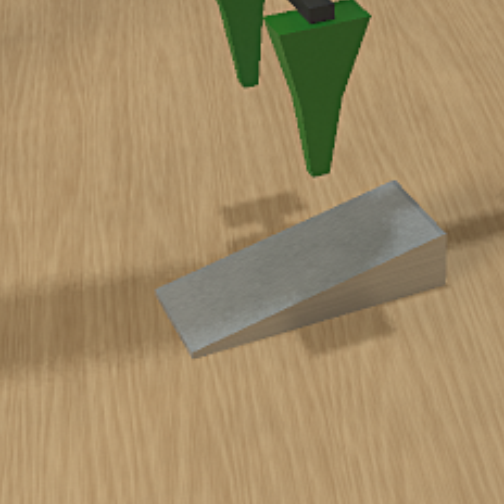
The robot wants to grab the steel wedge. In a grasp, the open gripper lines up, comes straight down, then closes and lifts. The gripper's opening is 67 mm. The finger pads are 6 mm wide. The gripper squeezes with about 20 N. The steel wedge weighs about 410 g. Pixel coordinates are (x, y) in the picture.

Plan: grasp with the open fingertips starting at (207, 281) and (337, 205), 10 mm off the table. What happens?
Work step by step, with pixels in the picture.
Way in: clear.
The fingers overlap it by 4 mm from their tips.
They meet a corner or a slope.
That's too steep for friction to hold.
Answer: It slips out as the fingers close.
